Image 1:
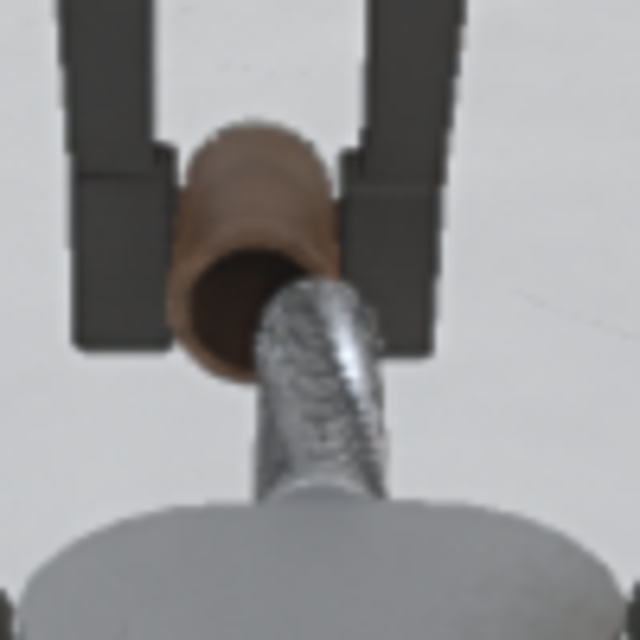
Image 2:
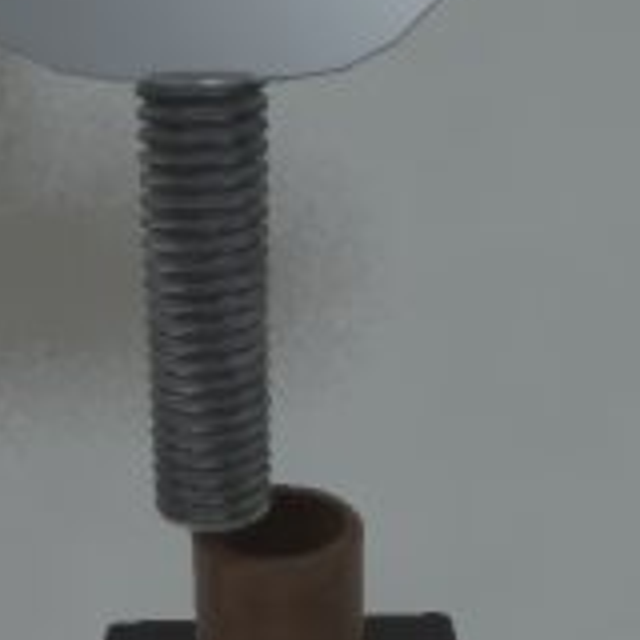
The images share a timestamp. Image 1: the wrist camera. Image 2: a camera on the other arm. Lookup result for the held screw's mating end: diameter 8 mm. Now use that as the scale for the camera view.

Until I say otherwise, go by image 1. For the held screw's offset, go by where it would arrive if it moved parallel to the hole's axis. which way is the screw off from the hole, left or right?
right
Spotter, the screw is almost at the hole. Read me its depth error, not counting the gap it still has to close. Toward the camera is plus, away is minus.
-1.2 mm
